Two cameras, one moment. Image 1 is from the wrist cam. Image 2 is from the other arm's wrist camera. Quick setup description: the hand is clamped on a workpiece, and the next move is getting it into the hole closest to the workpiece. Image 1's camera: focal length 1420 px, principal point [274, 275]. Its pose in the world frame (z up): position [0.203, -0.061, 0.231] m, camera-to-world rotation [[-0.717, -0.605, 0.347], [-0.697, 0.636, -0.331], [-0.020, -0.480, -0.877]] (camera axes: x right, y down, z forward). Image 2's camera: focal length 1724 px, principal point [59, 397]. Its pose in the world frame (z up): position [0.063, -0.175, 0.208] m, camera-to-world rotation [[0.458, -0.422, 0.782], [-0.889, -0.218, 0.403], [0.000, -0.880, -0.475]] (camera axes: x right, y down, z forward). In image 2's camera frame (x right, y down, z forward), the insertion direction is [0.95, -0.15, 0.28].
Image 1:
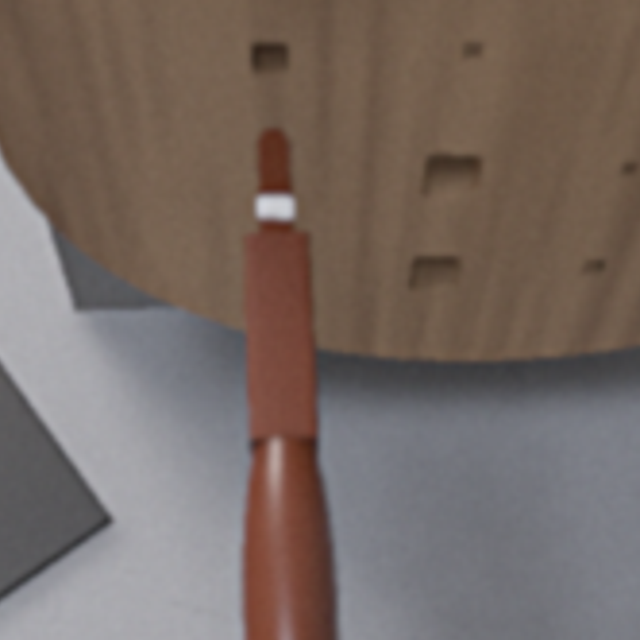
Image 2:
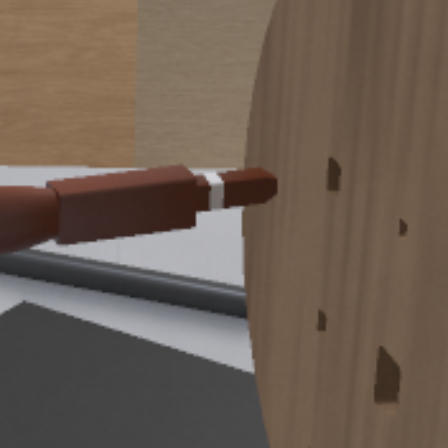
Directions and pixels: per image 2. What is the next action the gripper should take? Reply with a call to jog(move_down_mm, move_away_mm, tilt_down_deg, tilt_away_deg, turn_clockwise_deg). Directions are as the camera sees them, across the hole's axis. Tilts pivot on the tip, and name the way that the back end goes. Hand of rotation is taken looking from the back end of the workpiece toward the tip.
jog(0.0, 0.0, 0, 0, 0)
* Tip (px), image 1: [273, 135]
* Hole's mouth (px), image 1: [270, 58]
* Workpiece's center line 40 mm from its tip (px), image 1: [290, 603]
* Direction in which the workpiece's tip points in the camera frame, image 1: [-0.03, -0.88, 0.48]
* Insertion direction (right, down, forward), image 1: [-0.03, -0.88, 0.48]
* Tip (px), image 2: [274, 185]
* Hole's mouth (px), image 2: [333, 177]
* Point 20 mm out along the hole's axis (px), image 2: [184, 196]
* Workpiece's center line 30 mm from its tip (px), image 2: [42, 214]
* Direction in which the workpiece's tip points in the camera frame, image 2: [0.95, -0.15, 0.28]
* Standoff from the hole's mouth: 8.0 mm
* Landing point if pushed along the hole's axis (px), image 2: [333, 177]
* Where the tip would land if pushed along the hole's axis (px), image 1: [270, 58]
